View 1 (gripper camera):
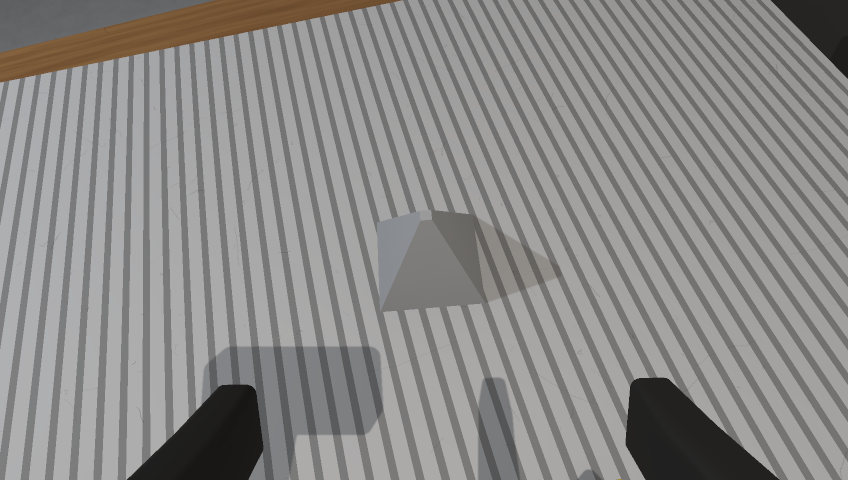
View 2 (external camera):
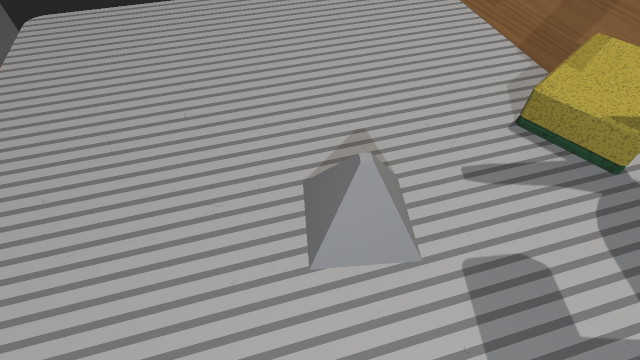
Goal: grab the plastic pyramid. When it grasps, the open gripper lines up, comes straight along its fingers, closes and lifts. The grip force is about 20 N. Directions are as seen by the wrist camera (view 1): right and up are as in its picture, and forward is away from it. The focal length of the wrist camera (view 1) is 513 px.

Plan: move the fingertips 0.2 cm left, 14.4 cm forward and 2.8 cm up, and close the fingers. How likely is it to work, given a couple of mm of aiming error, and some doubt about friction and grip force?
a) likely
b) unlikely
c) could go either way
c
